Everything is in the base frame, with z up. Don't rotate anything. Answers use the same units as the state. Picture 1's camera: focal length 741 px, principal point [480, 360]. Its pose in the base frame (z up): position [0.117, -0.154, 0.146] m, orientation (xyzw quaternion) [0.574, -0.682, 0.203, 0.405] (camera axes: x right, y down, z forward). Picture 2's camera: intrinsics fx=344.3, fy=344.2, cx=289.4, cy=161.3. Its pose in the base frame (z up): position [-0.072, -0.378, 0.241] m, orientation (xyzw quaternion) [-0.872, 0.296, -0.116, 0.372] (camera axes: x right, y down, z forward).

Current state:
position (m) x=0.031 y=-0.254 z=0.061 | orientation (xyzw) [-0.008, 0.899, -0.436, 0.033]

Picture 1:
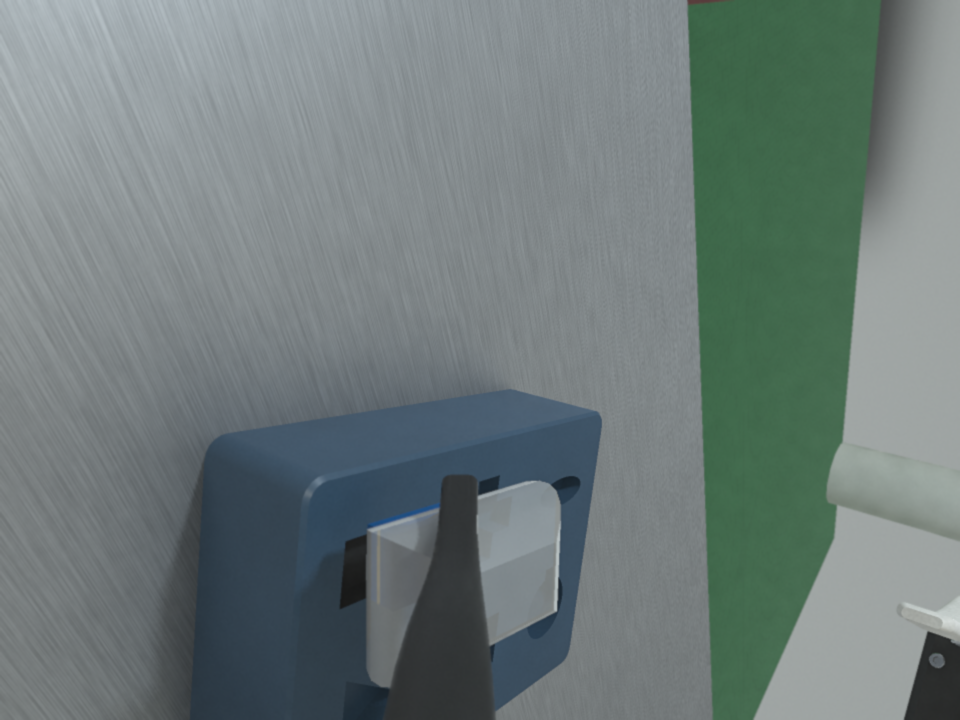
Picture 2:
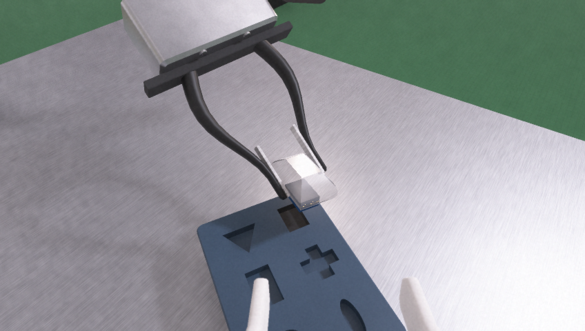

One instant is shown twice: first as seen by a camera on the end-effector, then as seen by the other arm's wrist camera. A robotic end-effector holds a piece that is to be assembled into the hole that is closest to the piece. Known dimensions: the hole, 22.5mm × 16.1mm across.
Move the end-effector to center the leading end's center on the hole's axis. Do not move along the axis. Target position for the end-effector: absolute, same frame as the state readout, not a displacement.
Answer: x=0.022 y=-0.256 z=0.061
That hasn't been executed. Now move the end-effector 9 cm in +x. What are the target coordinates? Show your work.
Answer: Now at x=0.031 y=-0.254 z=0.061
Move by x=0.090 y=0.000 z=0.000
x: 0.031 + 0.090 = 0.121
y: -0.254 + 0.000 = -0.254
z: 0.061 + 0.000 = 0.061
Final answer: x=0.121 y=-0.254 z=0.061
